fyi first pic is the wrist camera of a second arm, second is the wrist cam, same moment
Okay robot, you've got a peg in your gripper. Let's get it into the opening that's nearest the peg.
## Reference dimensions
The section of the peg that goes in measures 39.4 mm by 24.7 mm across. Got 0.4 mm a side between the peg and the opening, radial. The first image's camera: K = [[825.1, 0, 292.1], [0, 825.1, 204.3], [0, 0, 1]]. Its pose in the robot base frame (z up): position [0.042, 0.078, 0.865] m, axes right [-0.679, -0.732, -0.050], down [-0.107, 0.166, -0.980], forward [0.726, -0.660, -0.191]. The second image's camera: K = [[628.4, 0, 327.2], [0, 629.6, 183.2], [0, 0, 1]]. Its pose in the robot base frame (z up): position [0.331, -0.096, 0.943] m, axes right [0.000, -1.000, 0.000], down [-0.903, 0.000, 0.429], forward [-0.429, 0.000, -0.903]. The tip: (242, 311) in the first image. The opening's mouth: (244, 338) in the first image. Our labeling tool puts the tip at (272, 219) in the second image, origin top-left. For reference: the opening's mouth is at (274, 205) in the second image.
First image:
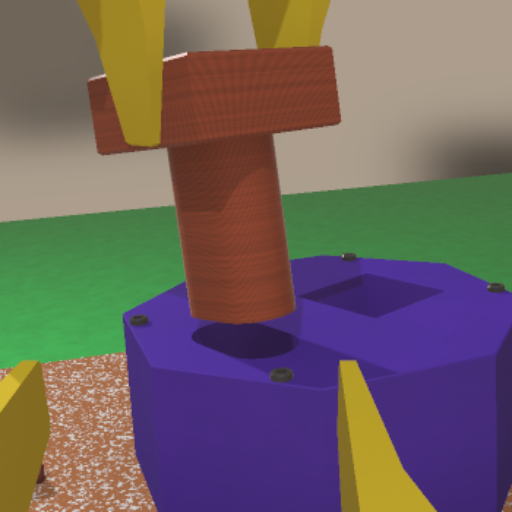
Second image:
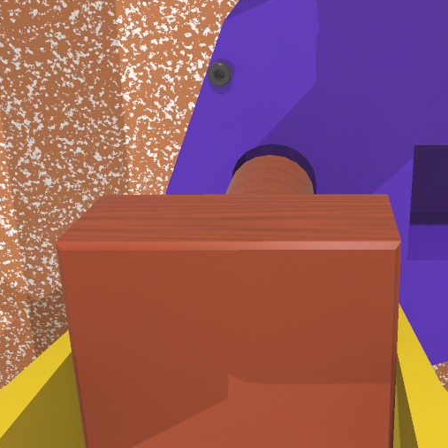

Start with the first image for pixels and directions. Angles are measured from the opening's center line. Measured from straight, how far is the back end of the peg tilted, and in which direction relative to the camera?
6°, away from the camera
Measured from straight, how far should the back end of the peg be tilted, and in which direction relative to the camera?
6°, toward the camera
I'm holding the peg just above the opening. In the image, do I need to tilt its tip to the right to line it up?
No
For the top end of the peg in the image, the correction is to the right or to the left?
right
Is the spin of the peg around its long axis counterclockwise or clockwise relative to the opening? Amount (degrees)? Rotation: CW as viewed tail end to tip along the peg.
0°
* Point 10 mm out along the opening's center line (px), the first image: (242, 309)
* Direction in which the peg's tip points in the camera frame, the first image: [0.13, 0.99, 0.10]
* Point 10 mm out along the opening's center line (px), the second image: (272, 221)
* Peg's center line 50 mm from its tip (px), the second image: (254, 304)
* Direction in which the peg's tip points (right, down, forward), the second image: [-0.01, -0.31, 0.95]
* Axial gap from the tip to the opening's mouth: 9 mm
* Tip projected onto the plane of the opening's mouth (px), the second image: (274, 205)
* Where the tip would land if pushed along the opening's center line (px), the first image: (244, 338)
